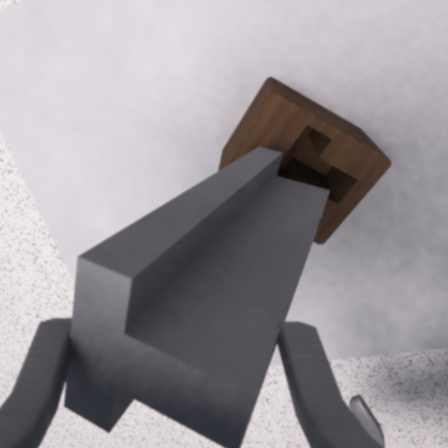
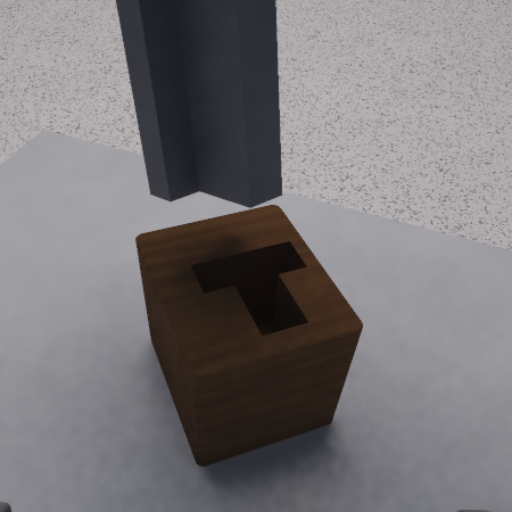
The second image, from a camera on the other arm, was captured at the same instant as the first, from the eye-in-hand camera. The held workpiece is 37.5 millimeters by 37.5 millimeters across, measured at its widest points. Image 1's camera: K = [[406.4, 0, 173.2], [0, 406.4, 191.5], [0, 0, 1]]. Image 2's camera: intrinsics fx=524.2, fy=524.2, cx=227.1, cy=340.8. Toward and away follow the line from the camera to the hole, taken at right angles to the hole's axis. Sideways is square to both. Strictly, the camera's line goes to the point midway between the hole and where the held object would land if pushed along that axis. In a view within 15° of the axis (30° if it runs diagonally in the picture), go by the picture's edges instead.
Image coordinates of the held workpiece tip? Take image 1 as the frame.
(286, 192)

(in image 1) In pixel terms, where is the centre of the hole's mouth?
(316, 174)

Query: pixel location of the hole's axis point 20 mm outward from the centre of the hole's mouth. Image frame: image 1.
(322, 188)

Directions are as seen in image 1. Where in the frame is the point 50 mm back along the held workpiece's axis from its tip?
(263, 224)

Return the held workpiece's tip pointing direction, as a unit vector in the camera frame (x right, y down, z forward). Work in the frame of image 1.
[0.42, -0.24, 0.87]

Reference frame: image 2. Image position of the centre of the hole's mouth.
(261, 288)

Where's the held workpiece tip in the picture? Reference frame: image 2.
(227, 189)

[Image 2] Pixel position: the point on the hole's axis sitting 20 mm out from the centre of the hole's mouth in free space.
(265, 246)

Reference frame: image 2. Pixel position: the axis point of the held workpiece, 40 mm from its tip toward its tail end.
(215, 54)

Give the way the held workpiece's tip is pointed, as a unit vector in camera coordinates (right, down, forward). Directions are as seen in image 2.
[0.09, 0.82, 0.57]

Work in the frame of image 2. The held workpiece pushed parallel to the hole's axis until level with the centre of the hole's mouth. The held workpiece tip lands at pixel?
(226, 262)

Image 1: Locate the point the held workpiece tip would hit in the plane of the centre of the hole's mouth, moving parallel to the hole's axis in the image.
(282, 169)

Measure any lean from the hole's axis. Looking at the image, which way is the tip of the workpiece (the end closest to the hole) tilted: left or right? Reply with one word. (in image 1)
right

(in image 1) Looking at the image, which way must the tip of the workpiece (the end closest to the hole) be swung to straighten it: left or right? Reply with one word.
left

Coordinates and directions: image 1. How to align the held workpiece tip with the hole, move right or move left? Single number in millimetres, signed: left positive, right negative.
-16.8

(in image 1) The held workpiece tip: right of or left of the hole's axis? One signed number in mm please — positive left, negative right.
16.8

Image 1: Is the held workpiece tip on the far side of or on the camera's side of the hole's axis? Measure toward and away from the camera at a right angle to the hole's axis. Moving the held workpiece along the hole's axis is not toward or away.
camera's side

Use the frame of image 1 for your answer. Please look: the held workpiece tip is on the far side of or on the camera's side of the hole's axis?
camera's side

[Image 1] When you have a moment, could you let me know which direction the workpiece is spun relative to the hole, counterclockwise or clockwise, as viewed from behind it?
Counterclockwise

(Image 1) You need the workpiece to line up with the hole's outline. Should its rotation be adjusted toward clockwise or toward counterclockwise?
It should be adjusted toward clockwise.

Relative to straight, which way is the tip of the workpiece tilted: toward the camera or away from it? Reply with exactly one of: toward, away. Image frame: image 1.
away

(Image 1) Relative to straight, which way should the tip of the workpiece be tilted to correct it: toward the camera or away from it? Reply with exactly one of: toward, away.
toward
